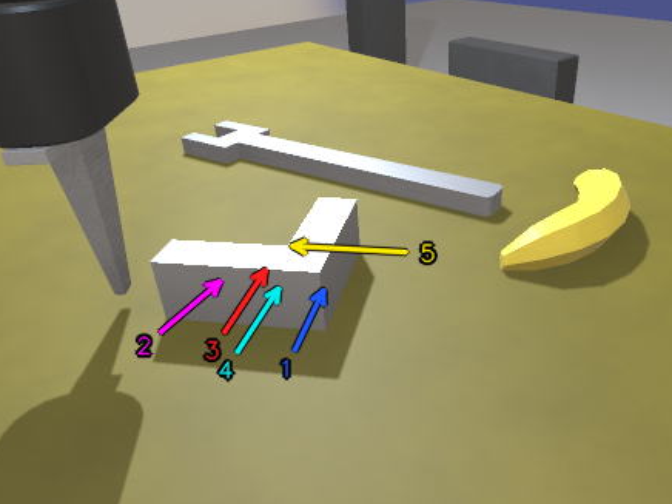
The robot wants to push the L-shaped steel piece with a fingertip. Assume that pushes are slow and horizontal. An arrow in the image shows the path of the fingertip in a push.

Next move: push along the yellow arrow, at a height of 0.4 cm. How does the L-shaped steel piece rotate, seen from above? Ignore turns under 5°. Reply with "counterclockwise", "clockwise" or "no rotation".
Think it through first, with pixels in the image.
The push goes from (406, 252) to (292, 246).
In the image, it goes mostly left.
The center of mass is at (281, 268). Projected to the push's height, it's at (284, 288).
The push's line passes above the center of mass.
Pushing left, above the center of mass, turns it counterclockwise.
Answer: counterclockwise
